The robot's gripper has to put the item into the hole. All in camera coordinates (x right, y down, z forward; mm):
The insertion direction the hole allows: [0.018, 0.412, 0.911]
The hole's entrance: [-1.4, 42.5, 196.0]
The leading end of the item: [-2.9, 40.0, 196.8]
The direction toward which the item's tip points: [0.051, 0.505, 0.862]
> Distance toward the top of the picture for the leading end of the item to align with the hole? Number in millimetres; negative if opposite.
-2.6

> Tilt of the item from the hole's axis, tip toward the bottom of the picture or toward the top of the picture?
Down

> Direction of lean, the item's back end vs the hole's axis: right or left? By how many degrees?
2° left

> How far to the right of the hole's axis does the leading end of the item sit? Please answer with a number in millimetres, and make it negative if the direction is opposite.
-1.5
